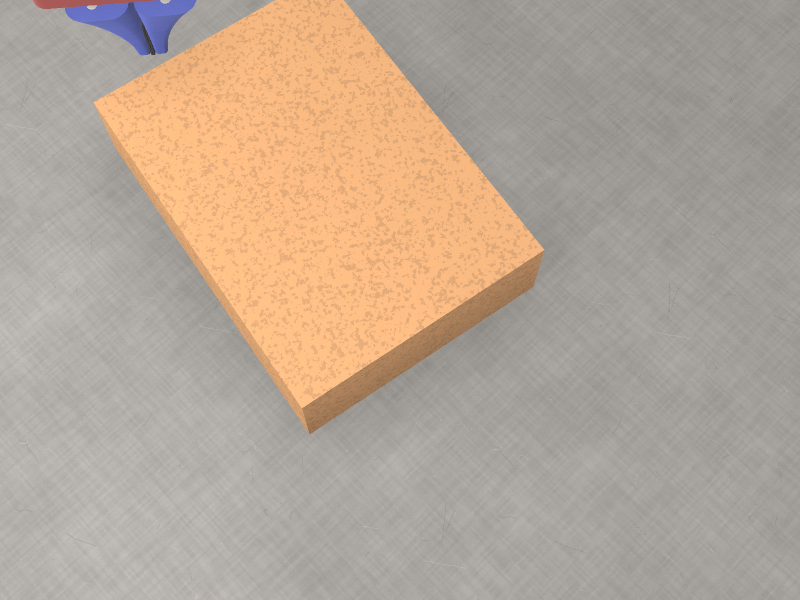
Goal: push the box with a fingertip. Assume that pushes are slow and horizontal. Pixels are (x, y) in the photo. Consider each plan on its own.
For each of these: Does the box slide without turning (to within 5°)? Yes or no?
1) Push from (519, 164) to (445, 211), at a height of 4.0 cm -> No
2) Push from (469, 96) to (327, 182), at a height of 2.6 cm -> Yes
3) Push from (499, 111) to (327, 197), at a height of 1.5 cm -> Yes
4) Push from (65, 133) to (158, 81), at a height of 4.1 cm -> No
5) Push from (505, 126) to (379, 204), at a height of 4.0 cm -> No
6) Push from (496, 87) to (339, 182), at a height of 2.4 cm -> Yes
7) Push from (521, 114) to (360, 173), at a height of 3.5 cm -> Yes
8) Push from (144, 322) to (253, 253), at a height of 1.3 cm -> Yes
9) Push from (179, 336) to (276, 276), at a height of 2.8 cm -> No
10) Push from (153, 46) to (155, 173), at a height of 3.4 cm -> No
